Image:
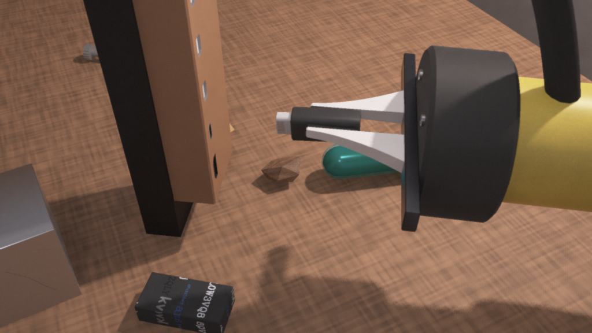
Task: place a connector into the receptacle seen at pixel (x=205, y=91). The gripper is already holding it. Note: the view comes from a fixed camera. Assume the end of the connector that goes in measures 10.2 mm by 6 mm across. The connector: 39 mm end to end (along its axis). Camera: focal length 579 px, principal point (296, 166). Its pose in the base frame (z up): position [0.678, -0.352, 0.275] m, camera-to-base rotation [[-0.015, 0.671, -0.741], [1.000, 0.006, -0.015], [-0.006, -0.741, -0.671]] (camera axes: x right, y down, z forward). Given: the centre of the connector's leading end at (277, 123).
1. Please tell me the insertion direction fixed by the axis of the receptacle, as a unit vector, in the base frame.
[-0.11, -0.99, 0.00]
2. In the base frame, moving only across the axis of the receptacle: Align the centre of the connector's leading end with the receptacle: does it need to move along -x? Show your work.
Move down in the image ≈ -13.1 mm, along [0.60, -0.07, -0.80]
Move farther from the camera ≈ 18.2 mm, along [-0.79, 0.09, -0.60]
x: -13.1 × 0.6 + 18.2 × -0.79 = -22.2 mm
Answer: yes
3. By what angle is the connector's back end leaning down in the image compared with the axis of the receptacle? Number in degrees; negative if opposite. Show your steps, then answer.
Tip at (277, 123)
30 mm back along its center line: (340, 125)
If it were straight, that would be at (340, 127)
The difference has a component of 2.5 px up in the image
At about 2.13 px/mm, that's 2.5 / 2.13 = 1.2 mm
Its back end leans asin(1.2 / 30) = 2° that way, so its tip points down in the image
Answer: -2
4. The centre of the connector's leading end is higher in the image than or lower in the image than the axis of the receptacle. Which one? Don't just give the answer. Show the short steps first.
Tip at (277, 123), receptacle at (205, 91)
Gap along the axis ≈ 40.9 mm
Pushed straight in, it lands at (193, 116)
Its miss has a component of 26.4 px down in the image
Scale that way ≈ 2.02 px/mm
Offset = 26.4 / 2.02 = 13.1 mm
Answer: lower
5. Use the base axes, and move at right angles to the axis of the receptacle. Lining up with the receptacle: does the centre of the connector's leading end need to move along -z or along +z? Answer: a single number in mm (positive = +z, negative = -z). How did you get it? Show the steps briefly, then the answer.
Move down in the image ≈ -13.1 mm, along [0.60, -0.07, -0.80]
Move farther from the camera ≈ 18.2 mm, along [-0.79, 0.09, -0.60]
z: -13.1 × -0.8 + 18.2 × -0.6 = -0.4 mm
Answer: -0.4
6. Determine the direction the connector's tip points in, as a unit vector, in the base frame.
[-0.11, -0.99, -0.05]
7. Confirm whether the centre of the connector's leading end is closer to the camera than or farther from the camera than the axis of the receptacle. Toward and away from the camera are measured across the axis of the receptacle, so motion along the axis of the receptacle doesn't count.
closer
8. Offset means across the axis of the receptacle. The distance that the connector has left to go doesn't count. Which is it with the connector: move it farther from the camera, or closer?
Move it farther from the camera, 18.2 mm.
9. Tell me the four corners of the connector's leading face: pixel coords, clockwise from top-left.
(277, 110), (278, 127), (277, 135), (275, 118)
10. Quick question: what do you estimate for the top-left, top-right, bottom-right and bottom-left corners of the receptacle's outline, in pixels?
(205, 78), (207, 95), (204, 103), (202, 85)
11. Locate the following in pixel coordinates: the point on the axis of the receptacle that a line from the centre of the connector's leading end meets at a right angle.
(284, 96)
